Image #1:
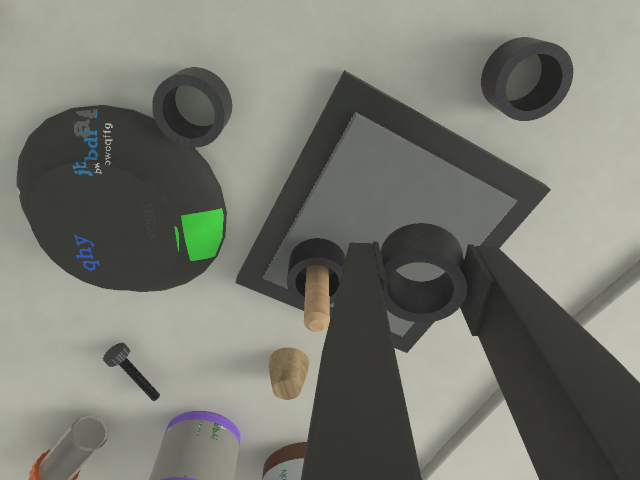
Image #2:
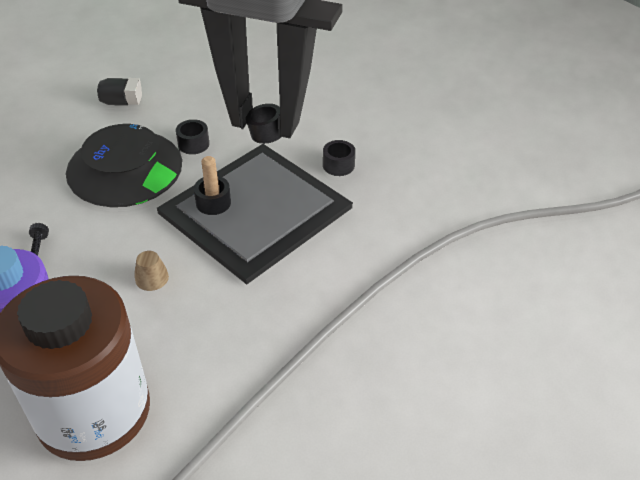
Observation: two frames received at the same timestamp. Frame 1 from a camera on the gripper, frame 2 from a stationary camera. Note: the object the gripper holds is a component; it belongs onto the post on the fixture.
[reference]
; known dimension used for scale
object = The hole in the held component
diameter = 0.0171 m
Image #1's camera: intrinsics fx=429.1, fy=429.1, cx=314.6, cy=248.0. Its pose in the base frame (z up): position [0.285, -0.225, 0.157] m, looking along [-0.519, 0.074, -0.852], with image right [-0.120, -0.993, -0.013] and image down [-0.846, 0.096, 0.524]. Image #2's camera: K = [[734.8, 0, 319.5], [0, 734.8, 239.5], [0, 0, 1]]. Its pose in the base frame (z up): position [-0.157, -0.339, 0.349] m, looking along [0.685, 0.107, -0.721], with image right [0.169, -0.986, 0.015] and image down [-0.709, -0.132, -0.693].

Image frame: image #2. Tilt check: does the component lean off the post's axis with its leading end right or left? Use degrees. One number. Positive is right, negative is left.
11

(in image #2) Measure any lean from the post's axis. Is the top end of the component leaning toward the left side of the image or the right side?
Left side

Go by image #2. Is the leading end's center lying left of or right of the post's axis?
right

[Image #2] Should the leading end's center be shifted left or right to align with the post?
left

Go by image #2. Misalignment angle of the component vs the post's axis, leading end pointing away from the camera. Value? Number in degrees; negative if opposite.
-3

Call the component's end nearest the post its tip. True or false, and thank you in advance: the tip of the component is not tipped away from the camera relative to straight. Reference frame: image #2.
True

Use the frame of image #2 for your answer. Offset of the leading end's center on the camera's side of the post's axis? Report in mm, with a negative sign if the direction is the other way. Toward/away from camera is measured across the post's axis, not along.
-16
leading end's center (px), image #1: (420, 257)
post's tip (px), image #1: (316, 325)
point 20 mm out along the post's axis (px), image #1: (316, 371)
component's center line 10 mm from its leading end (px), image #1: (420, 278)
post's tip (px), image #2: (208, 158)
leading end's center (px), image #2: (268, 132)
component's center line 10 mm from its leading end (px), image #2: (265, 120)
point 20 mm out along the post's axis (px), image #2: (204, 133)
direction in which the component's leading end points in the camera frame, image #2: [0.19, 0.70, 0.69]
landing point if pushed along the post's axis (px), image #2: (269, 138)
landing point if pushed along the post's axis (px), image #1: (417, 249)

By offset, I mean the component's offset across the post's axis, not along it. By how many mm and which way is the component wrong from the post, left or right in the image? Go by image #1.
35 mm right

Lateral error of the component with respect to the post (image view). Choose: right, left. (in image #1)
Right
